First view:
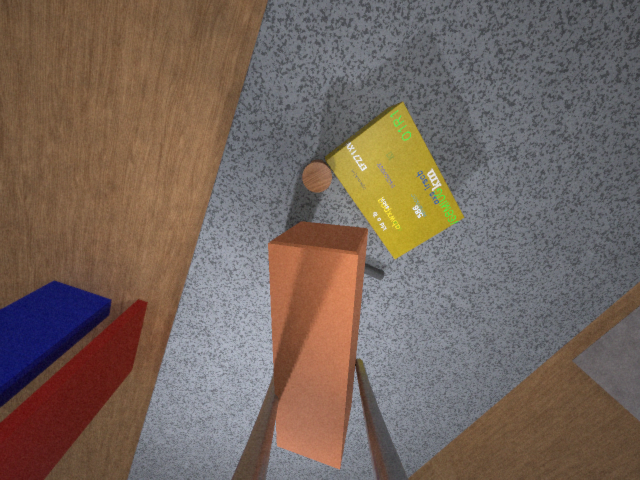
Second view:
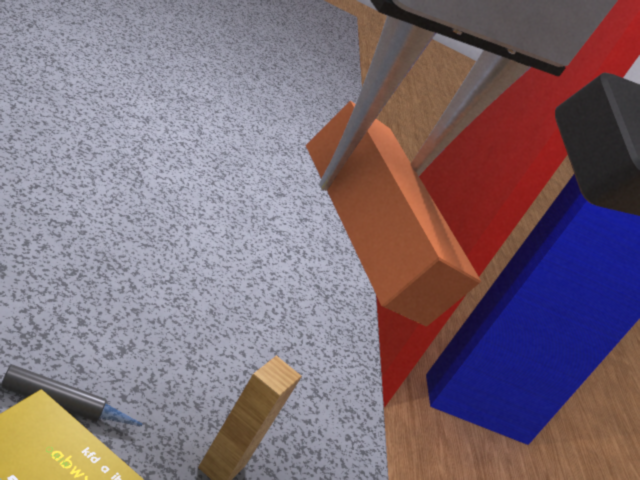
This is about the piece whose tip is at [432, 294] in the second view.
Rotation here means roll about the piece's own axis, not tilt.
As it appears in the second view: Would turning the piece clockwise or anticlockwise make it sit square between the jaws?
Anticlockwise
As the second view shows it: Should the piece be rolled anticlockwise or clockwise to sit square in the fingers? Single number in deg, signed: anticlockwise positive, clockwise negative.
17
